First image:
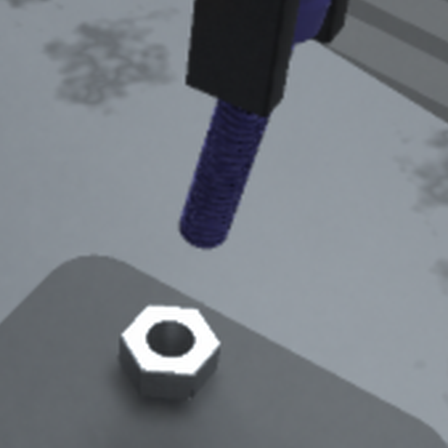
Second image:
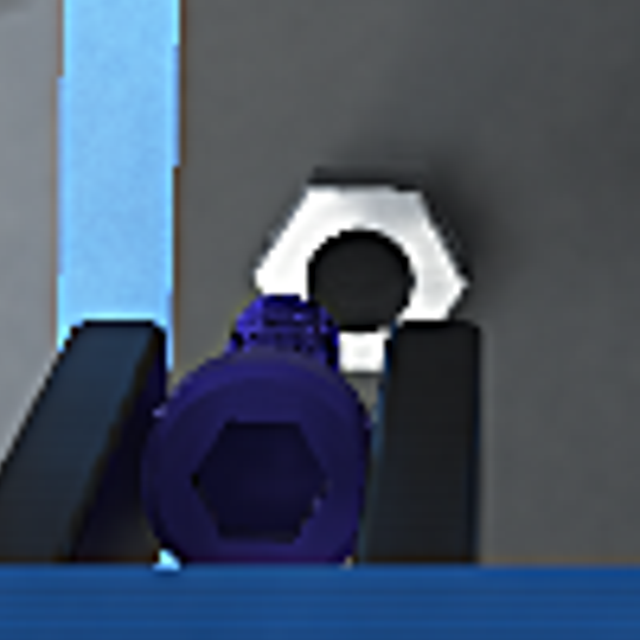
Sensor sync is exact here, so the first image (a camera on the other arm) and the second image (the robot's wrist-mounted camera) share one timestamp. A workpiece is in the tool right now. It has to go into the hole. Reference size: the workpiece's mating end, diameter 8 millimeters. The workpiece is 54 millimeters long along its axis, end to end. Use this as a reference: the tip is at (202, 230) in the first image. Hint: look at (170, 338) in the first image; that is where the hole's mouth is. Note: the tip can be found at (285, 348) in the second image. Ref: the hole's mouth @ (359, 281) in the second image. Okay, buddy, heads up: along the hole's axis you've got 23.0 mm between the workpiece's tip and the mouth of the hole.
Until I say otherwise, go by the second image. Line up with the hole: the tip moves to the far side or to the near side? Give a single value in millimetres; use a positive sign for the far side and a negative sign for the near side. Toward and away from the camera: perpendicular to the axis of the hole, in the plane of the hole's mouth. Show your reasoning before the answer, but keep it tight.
The second image: tip at (285, 348), hole at (359, 281)
The first image: tip at (202, 230), hole at (170, 338)
Let g be the gap along the axis, d the offset away from the second image's camera, and s the offset to the right in the second image
s ≈ -4.2 mm
In the second image it looks 5.5 mm out along the axis: 0.27 g + 0.96 d + 0.03 s = 5.5
In the first image it looks 17.3 mm out along the axis: 0.66 g + 0.47 d - 0.59 s = 17.3
Solving: g = 22.9 mm, d = -0.6 mm
Answer: 0.6
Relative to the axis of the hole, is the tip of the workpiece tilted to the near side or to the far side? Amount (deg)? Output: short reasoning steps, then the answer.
Tip at (285, 348)
50 mm back along its center line: (262, 470)
If it were straight, that would be at (215, 614)
The difference has a component of 146.3 px to the near side
At about 17.84 px/mm, that's 146.3 / 17.84 = 8.2 mm
Its rear end leans asin(8.2 / 50) = 9° that way, so its tip points to the far side
Answer: 9° to the far side
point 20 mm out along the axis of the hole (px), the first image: (180, 255)
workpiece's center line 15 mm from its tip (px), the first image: (223, 168)
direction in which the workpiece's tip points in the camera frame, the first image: [-0.09, 0.50, 0.86]
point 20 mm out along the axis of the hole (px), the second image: (345, 355)
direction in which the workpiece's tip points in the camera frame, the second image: [-0.05, -0.10, 0.99]
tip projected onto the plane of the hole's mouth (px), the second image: (308, 263)
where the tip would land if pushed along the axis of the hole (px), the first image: (189, 327)
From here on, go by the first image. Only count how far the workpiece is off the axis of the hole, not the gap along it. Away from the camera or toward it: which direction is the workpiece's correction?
Toward the camera.
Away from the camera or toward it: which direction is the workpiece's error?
Away from the camera.
